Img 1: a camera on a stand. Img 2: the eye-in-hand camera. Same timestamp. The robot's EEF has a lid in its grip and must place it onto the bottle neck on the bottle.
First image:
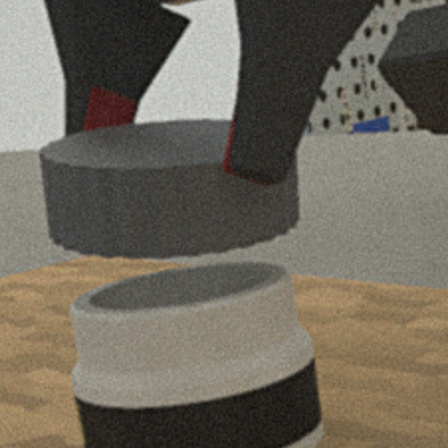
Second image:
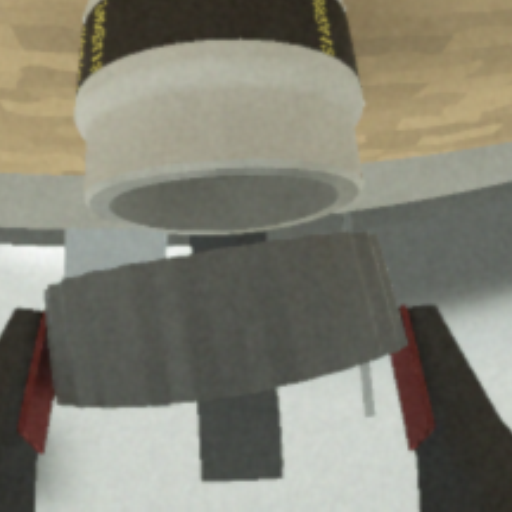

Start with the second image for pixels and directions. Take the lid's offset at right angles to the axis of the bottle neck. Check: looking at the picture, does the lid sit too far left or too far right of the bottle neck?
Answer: Too far left
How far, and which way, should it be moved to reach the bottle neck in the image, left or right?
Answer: 3 mm right
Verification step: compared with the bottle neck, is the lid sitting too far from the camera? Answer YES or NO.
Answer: NO
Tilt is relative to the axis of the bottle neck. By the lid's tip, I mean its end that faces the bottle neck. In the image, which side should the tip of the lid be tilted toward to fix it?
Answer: Right
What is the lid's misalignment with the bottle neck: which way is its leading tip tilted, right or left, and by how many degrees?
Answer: Left, 7 degrees
